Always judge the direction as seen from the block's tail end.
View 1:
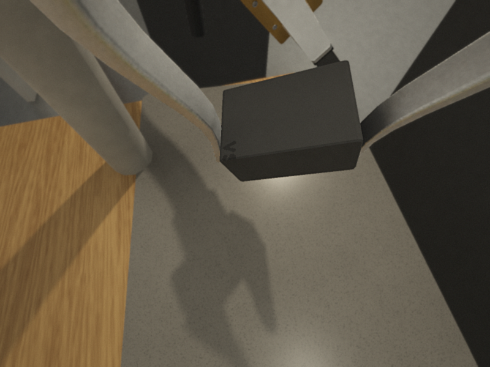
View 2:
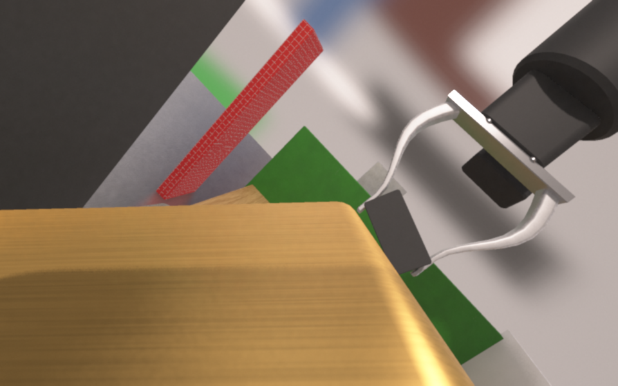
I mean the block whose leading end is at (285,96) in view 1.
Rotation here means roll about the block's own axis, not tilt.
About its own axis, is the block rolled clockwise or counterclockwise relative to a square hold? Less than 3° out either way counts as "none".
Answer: counterclockwise
